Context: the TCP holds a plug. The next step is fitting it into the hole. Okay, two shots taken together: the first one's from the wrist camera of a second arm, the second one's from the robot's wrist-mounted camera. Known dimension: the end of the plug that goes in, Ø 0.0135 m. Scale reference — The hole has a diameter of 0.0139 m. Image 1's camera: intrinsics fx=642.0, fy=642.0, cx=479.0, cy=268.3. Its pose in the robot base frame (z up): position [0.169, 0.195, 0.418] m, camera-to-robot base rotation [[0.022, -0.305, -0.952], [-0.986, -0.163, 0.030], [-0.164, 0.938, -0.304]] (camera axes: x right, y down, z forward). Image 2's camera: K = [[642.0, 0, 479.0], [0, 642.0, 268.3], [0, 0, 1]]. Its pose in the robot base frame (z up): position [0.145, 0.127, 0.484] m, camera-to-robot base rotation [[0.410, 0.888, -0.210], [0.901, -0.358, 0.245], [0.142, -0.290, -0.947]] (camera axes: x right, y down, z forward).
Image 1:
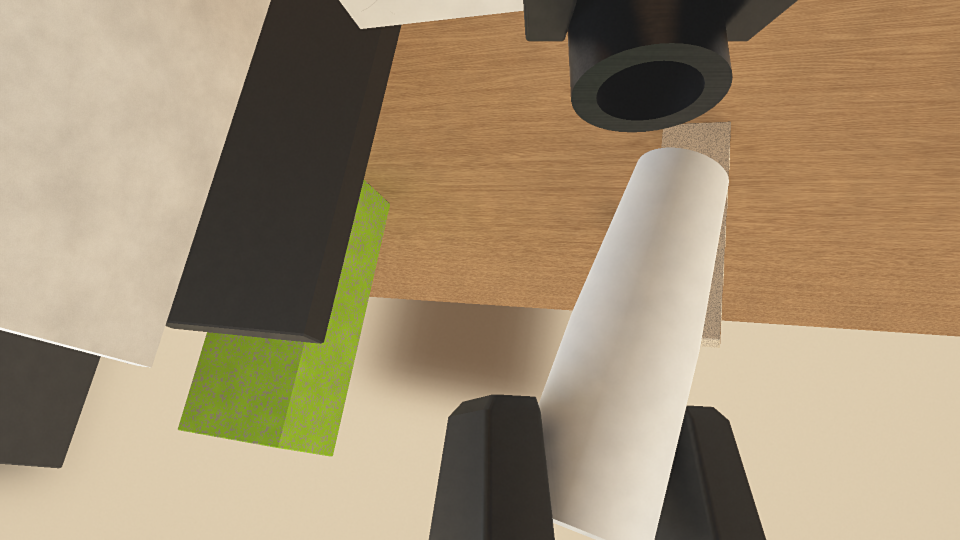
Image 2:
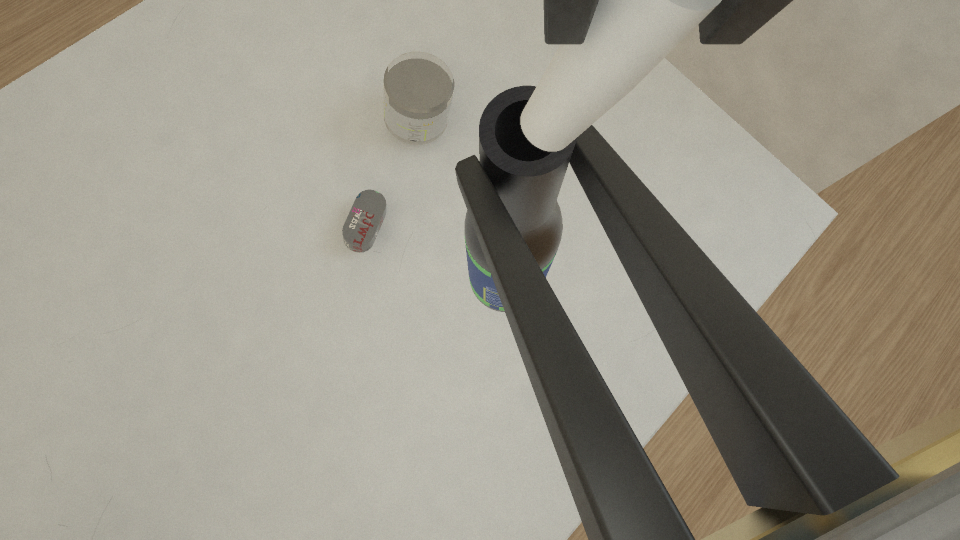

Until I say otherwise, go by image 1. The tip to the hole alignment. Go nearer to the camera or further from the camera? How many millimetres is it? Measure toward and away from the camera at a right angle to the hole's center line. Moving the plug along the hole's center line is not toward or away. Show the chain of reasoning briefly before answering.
Image 1: tip at (681, 175), hole at (649, 92)
Image 2: tip at (546, 126), hole at (527, 130)
Let g be the gap along the axis, d the offset away from image 1's camera, and s the offset to the right in image 1
s ≈ 2.8 mm
In image 1 it looks 9.7 mm out along the axis: 0.85 g + 0.53 d - 0.01 s = 9.7
In image 2 it looks 3.3 mm across the axis (right is positive): -0.79 d - 0.61 s = 3.3
Solving: g = 15.4 mm, d = -6.3 mm
Answer: 6.3 mm further
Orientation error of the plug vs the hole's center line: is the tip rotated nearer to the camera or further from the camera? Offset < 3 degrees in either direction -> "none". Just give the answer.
further
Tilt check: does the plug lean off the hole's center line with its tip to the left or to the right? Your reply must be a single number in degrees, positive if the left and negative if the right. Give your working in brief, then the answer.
Tip at (681, 175)
30 mm back along its center line: (606, 424)
If it were straight, that would be at (710, 445)
The difference has a component of 99.9 px to the left
At about 10.31 px/mm, that's 99.9 / 10.31 = 9.7 mm
Its rear end leans asin(9.7 / 30) = 19° that way, so its tip points to the right
Answer: -19
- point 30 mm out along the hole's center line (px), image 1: (670, 313)
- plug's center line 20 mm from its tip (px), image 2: (600, 60)
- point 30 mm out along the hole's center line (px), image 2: (539, 50)
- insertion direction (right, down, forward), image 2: [0.01, 0.23, 0.97]
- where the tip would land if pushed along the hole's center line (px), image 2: (539, 159)
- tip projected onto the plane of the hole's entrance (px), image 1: (669, 61)
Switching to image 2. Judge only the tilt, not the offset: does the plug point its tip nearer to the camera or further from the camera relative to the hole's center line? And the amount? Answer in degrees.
10 degrees nearer
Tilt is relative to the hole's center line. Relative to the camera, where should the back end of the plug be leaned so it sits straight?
Toward the camera
